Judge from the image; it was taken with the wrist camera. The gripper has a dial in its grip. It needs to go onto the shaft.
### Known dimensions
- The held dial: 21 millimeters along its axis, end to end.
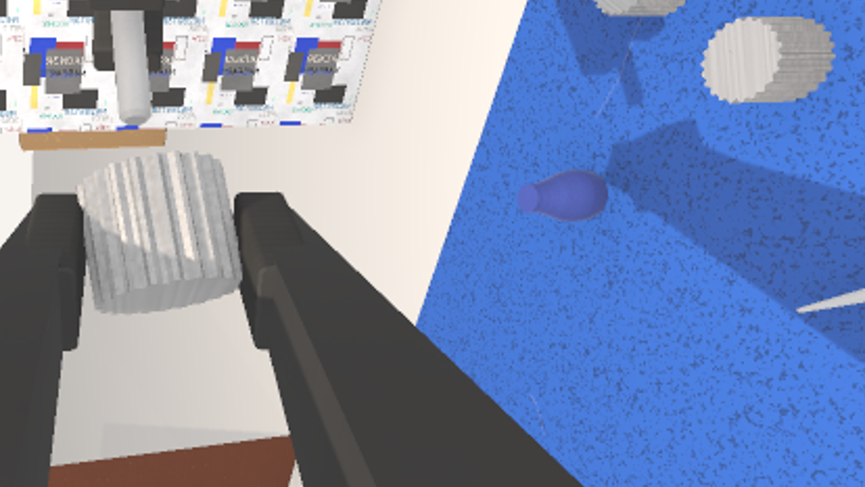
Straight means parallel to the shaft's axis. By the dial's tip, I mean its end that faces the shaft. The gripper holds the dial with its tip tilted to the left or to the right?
The tip is tilted to the left.
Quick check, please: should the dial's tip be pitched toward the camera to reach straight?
No
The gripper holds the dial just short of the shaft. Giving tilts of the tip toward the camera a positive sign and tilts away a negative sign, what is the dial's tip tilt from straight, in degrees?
+4°
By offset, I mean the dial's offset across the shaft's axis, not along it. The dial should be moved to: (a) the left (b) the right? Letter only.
a
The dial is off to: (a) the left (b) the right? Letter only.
b
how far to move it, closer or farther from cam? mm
farther, 2.3 mm
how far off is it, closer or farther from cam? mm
closer, 2.3 mm
